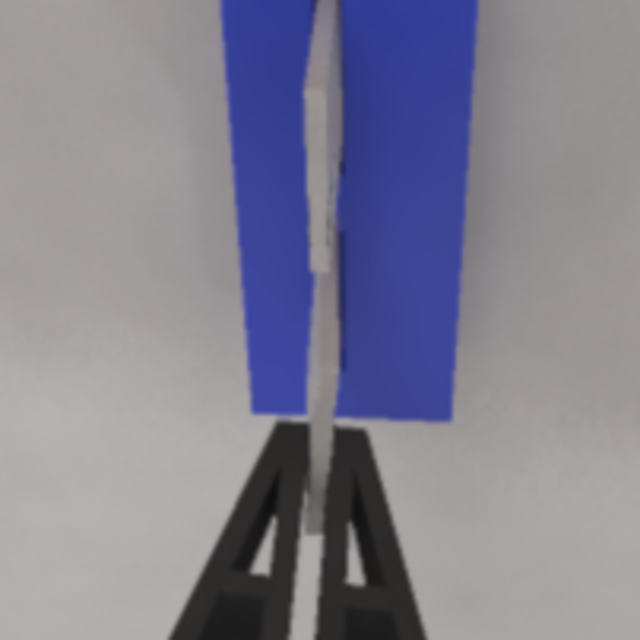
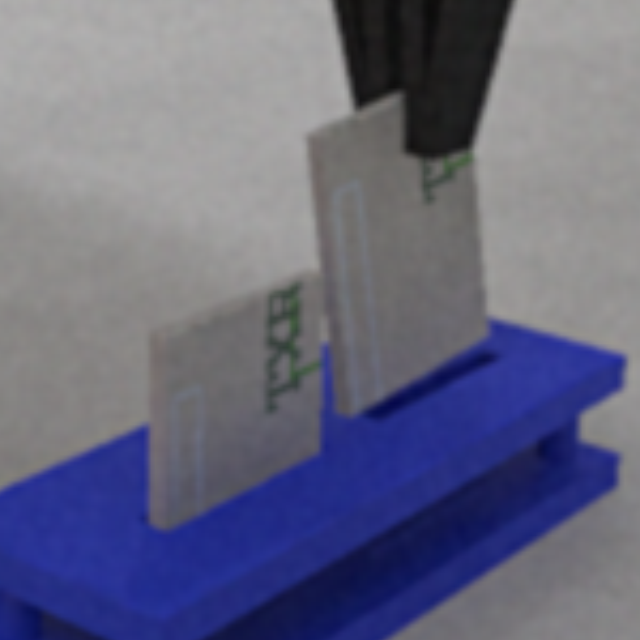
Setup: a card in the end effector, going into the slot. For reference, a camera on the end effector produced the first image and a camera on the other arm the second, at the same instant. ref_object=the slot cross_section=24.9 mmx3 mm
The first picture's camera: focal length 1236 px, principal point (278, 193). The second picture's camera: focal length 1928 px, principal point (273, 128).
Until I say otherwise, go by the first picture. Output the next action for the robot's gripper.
Swing the card's back end 3° left and 7° to the far side, pivoting on its leading end. Roll it 5° counterclockwise, as seen from its back end. Shift the card 2 mm right and 5 mm to the far side. Then guide it straight in.
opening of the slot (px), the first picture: (332, 304)
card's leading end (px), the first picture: (322, 290)
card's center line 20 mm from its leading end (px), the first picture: (321, 386)
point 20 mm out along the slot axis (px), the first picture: (322, 414)
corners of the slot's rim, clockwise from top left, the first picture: (320, 232), (342, 233), (344, 370), (323, 369)
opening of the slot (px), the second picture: (432, 382)
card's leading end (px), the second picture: (415, 374)
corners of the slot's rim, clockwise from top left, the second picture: (356, 411), (481, 348), (502, 354), (378, 419)
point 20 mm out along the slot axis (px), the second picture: (438, 214)
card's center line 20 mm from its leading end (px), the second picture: (399, 206)
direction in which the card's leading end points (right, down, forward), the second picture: [0.11, 0.95, 0.31]
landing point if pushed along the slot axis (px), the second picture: (414, 398)
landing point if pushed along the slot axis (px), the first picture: (323, 275)
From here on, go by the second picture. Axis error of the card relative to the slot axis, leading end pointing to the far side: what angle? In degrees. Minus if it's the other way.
4
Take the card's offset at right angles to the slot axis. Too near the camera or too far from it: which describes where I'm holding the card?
Too near the camera.
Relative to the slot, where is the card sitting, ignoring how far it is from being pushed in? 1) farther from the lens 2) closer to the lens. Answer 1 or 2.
2
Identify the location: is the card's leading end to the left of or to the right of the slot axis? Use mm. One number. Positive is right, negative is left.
-2
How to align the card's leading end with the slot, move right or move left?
right
